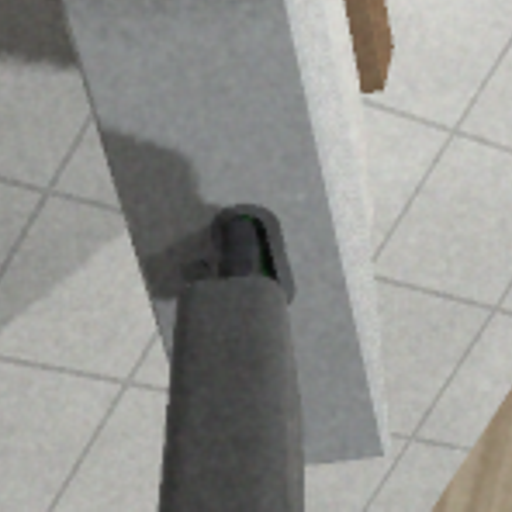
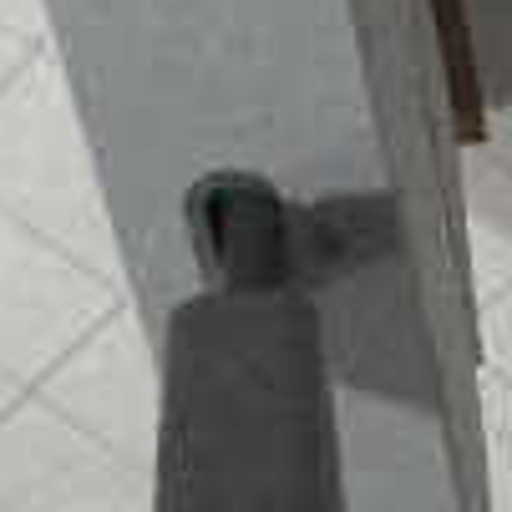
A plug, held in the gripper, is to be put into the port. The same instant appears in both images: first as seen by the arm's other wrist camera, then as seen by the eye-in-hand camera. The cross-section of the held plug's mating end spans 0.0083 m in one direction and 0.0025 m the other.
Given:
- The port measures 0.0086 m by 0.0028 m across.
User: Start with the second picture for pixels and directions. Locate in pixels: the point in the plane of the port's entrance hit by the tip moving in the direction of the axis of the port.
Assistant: [257, 251]

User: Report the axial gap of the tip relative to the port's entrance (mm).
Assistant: 0.1 mm

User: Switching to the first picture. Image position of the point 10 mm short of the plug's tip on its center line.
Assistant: [239, 393]

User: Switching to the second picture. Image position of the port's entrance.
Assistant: [243, 248]

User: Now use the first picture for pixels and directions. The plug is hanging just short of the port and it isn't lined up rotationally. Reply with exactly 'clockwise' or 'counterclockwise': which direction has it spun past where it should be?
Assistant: clockwise

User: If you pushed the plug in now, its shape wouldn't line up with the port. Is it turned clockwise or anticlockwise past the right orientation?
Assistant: It's turned clockwise past it.

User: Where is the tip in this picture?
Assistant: [243, 260]

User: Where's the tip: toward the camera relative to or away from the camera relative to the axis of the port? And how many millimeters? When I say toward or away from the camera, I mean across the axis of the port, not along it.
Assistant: Toward, 0.1 mm

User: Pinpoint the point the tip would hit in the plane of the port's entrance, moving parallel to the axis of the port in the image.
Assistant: [243, 258]

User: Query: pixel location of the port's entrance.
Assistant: [253, 260]

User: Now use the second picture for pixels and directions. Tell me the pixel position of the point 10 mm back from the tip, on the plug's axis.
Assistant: [255, 455]

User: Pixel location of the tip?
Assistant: [257, 253]

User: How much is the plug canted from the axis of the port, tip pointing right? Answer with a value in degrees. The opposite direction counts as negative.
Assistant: 0
